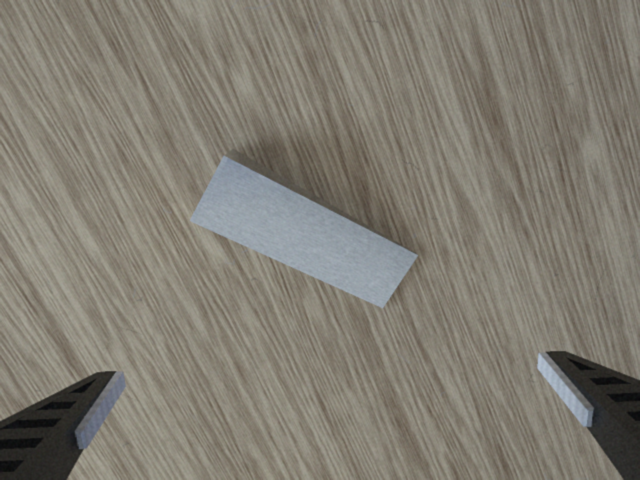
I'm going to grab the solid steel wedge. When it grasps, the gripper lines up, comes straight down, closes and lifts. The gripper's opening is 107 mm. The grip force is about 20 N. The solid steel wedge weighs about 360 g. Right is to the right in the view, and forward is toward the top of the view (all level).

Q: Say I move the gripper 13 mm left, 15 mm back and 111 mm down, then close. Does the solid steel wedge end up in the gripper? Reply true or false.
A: false

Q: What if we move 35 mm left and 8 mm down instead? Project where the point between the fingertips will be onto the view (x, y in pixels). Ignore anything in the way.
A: (203, 353)

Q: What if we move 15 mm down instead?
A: (329, 341)

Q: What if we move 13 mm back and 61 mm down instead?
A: (326, 315)

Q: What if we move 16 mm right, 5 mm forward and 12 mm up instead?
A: (399, 376)

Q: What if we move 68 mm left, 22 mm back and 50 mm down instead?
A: (139, 351)

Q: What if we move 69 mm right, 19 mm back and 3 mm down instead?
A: (578, 422)
